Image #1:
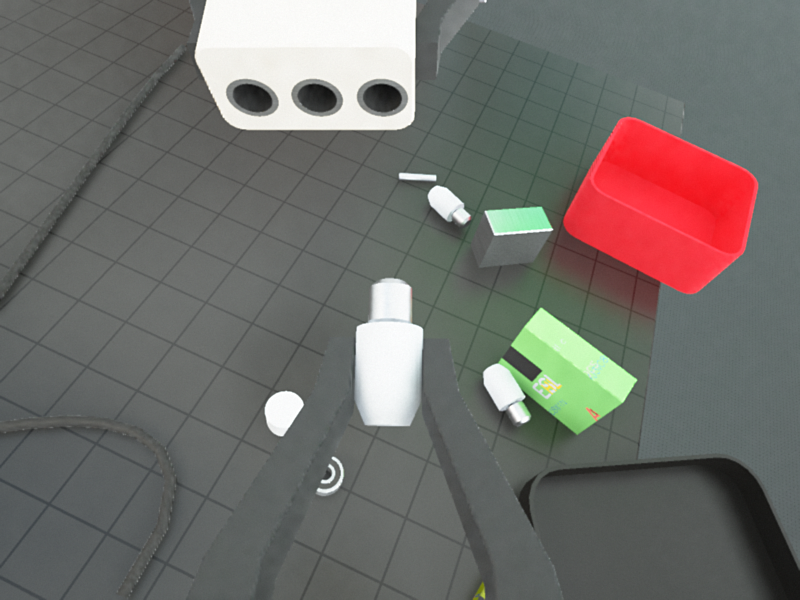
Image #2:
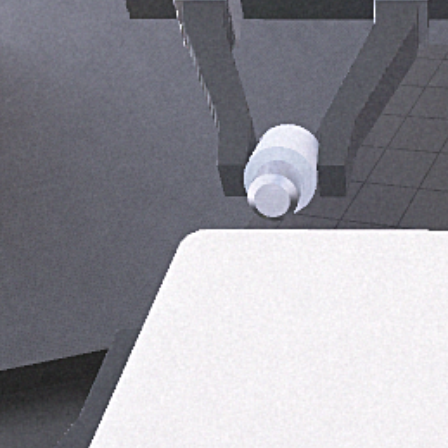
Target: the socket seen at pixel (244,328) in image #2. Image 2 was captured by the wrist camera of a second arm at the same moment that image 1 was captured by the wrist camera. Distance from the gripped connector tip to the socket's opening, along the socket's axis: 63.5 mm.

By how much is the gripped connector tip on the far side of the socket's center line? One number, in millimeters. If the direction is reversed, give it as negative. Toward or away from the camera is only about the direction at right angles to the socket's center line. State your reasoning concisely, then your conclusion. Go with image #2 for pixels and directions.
Image #2: tip at (271, 200), socket at (244, 328)
Image #1: tip at (390, 283), socket at (382, 98)
Let g be the gap along the axis, d the offset away from image #2's camera, and s the offset to the right in image #2
s ≈ -1.8 mm
In image #2 it looks 32.2 mm out along the axis: 0.6 g - 0.8 d - 0.01 s = 32.2
In image #1 it looks 50.6 mm out along the axis: 0.73 g + 0.63 d + 0.27 s = 50.6
Solving: g = 63.6 mm, d = 7.4 mm
Answer: 7.4

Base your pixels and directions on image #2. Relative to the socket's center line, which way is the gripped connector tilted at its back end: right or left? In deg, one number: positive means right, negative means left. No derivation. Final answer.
2

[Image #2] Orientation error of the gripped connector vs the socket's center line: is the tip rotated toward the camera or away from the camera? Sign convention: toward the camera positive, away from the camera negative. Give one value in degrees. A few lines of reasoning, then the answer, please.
Tip at (271, 200)
30 mm back along its center line: (287, 161)
If it were straight, that would be at (286, 150)
The difference has a component of 10.1 px away from the camera
At about 3.26 px/mm, that's 10.1 / 3.26 = 3.1 mm
Its back end leans asin(3.1 / 30) = 6° that way, so its tip points toward the camera
Answer: 6

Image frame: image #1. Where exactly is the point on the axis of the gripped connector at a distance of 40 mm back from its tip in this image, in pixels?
(387, 422)

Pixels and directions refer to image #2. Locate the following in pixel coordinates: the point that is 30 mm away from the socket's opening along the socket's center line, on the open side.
(267, 245)

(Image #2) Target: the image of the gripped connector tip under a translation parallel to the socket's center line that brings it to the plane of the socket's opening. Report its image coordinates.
(225, 357)

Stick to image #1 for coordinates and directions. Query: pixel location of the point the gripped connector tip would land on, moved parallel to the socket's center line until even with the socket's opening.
(395, 113)
